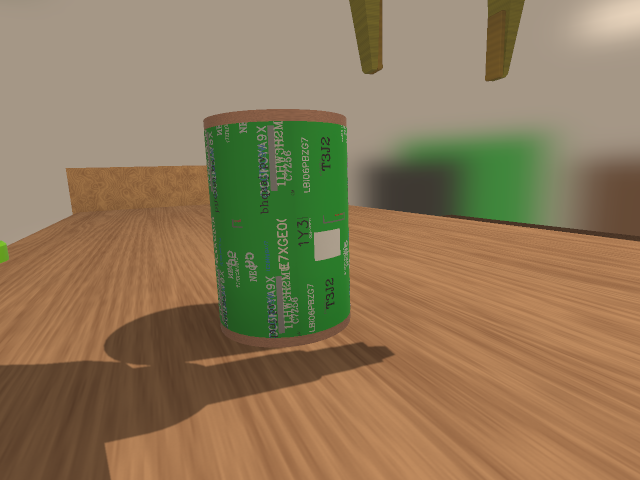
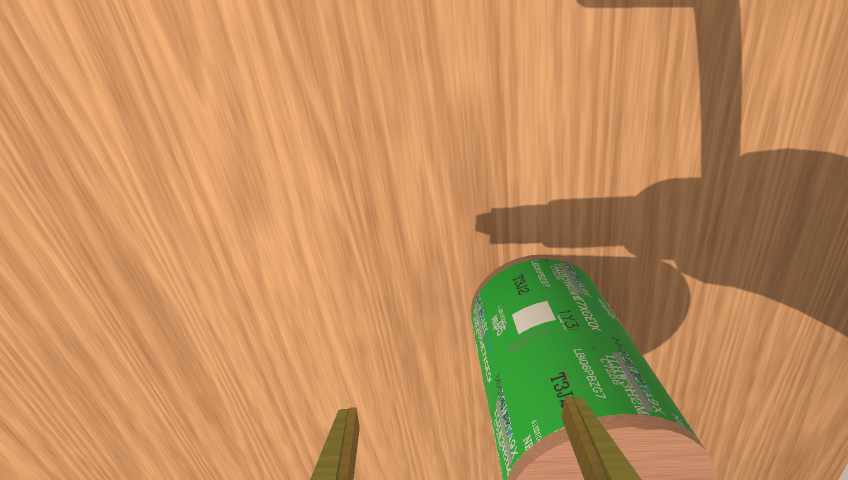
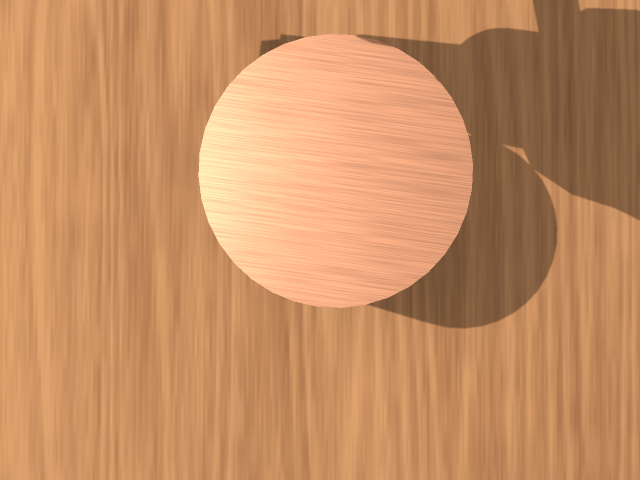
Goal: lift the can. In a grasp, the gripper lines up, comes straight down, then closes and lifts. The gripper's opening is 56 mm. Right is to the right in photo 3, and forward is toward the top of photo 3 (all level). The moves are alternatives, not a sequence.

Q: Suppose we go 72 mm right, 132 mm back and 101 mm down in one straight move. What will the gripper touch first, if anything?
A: The can

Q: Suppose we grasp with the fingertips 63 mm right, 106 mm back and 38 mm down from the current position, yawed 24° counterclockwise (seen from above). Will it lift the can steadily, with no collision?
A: No

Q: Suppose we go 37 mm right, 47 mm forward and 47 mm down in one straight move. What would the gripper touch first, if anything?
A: Nothing
